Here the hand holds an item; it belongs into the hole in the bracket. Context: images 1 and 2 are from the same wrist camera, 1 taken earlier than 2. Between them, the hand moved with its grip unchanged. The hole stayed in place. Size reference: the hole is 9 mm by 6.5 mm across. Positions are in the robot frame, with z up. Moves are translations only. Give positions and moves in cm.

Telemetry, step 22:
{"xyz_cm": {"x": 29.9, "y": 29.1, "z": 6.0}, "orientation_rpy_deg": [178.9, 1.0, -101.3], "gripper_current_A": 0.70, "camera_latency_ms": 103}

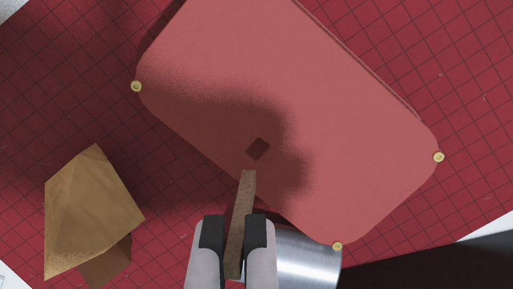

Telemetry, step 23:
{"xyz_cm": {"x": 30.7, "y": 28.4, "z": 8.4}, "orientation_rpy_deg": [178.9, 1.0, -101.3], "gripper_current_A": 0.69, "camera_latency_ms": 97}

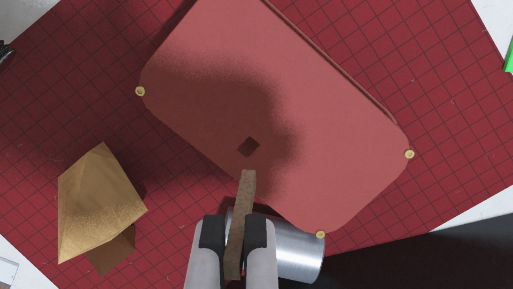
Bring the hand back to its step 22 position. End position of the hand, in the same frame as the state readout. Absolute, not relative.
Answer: {"x": 29.9, "y": 29.1, "z": 6.0}
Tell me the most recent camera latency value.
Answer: 97 ms
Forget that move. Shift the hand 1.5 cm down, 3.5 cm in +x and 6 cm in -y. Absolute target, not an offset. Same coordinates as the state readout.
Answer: {"x": 34.2, "y": 22.4, "z": 6.9}
